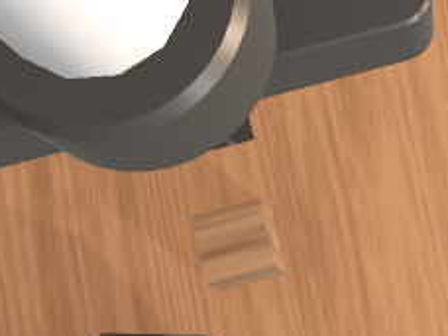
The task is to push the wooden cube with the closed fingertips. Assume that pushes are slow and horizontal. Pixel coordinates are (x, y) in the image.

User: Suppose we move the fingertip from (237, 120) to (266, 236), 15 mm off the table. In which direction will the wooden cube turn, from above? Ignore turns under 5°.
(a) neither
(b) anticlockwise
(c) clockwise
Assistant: c
